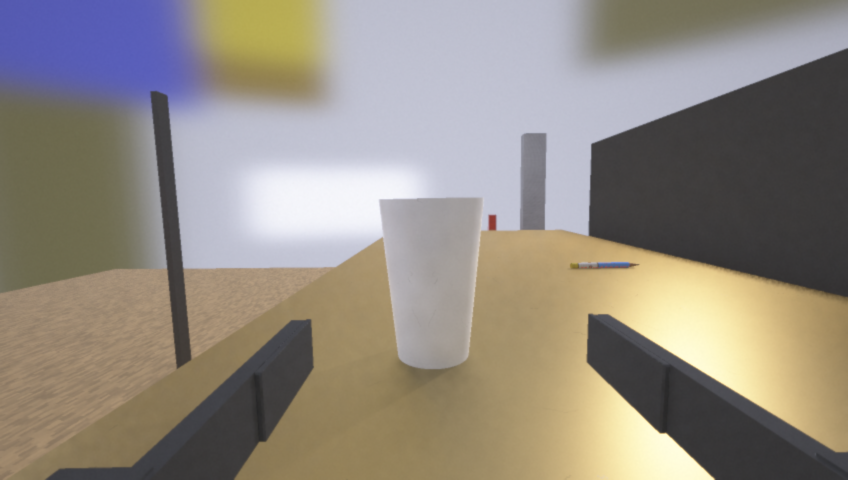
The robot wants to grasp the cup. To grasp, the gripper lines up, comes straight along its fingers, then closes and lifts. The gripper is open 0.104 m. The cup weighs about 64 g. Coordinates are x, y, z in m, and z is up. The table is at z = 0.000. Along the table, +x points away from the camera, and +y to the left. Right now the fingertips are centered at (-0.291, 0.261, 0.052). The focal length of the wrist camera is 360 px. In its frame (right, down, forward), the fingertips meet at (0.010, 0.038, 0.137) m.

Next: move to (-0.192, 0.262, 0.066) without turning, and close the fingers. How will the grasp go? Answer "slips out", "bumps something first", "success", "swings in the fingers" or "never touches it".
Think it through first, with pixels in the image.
Open fingertips: (356, 261) and (517, 258)
Their height above the table: 0.066 m
Way in: clear.
The fingers overlap it by 0.023 m from their tips.
Width at the pads: 0.058 m
Once gripped, the pads press on it about 20° from head-on.
Weight: about 64 g
Center of mass: (432, 279)
The pads can hold that.
Answer: success

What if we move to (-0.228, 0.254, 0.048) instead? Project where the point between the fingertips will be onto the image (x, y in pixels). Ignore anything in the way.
(453, 302)

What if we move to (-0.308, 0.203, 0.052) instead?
(627, 355)

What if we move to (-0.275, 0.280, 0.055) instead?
(401, 319)

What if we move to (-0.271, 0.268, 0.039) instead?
(430, 350)

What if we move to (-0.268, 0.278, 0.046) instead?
(407, 334)

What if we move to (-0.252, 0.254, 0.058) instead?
(456, 296)

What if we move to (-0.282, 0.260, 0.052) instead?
(450, 332)
